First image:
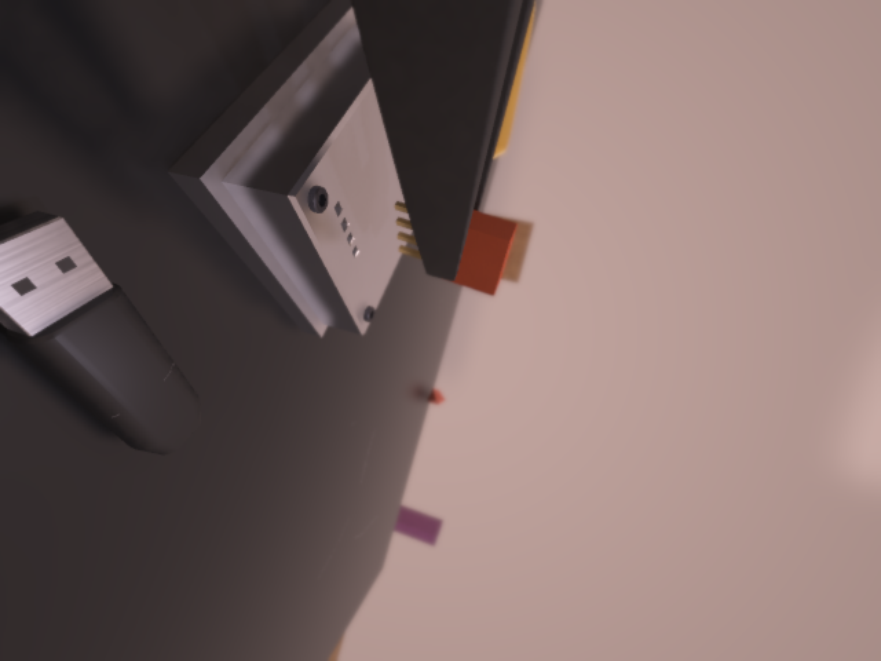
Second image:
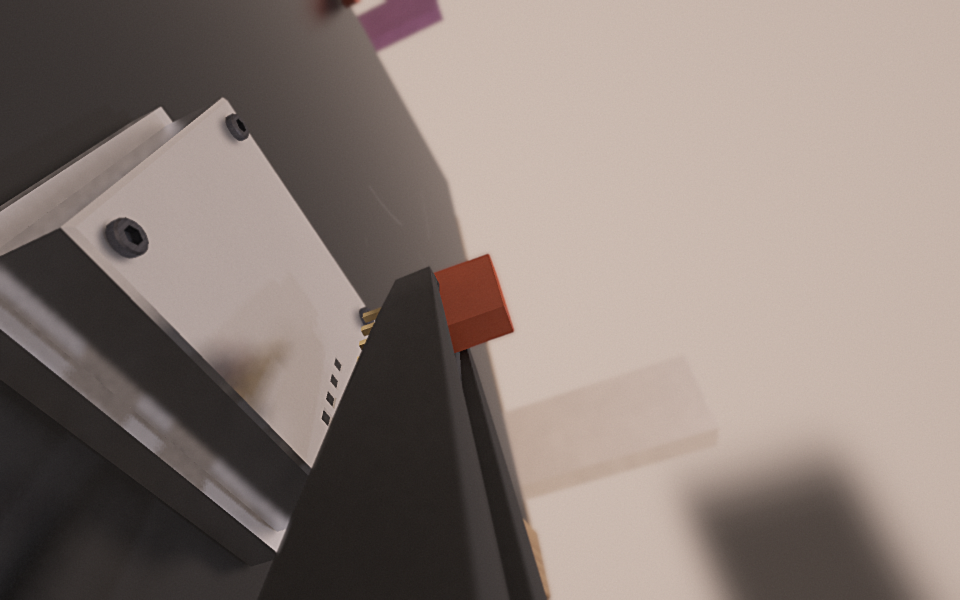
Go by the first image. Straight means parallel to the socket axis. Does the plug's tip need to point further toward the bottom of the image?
Yes
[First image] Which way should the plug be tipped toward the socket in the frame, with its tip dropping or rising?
dropping
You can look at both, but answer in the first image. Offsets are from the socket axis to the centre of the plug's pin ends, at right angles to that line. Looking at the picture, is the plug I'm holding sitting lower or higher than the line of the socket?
higher
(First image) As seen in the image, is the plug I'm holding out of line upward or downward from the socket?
upward
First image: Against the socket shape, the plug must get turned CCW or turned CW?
CCW
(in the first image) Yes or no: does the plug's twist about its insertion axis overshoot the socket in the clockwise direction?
Yes
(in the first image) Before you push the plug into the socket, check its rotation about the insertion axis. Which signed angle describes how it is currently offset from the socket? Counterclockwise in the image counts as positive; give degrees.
-3°
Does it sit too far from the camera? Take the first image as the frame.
Yes.
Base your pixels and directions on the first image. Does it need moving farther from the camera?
No.
